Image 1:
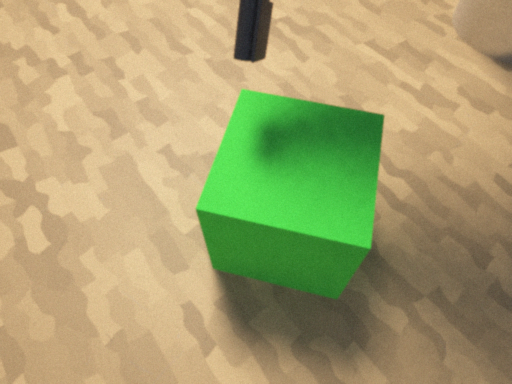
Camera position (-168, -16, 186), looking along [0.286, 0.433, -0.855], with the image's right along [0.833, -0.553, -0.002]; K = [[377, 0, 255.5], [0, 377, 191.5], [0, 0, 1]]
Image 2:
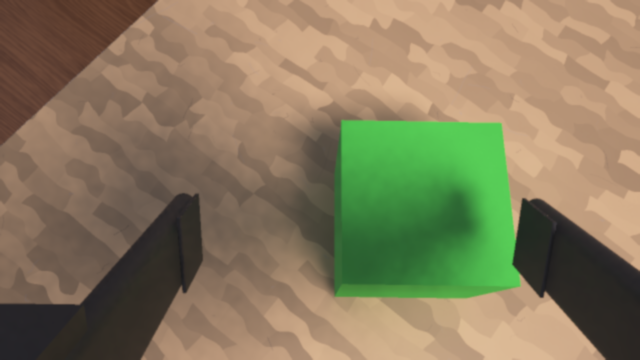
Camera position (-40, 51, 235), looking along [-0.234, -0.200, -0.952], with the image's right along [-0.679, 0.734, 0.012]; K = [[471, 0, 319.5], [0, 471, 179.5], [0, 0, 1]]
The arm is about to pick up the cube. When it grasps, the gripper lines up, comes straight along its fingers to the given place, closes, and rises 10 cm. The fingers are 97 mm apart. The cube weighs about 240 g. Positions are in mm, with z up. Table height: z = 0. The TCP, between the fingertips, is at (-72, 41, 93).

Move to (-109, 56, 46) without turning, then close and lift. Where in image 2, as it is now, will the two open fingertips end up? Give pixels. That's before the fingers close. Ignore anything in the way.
(318, 209) and (552, 213)

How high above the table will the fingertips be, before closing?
46 mm

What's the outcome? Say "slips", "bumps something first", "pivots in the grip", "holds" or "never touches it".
holds
